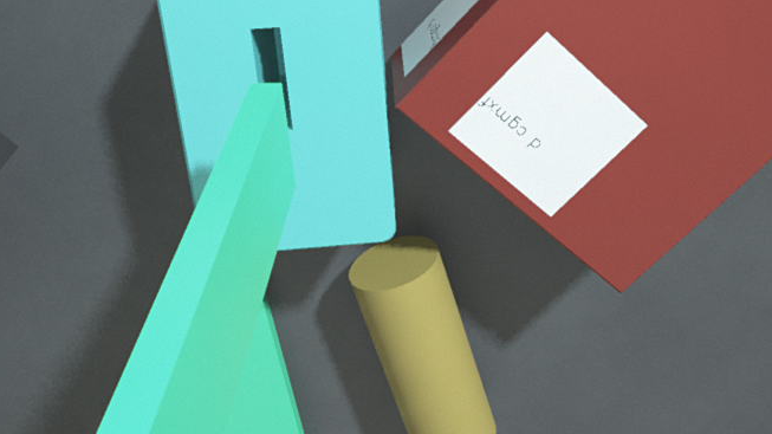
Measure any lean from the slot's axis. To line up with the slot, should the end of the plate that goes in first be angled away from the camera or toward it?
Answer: away

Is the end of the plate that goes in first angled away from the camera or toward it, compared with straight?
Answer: toward

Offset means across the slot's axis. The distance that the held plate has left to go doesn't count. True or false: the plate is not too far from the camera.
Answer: False

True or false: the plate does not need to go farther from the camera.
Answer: True

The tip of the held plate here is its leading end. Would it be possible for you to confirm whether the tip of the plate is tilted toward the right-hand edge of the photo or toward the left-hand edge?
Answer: It is tilted toward the right-hand edge.

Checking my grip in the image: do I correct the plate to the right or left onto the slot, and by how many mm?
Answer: Left, 3 mm
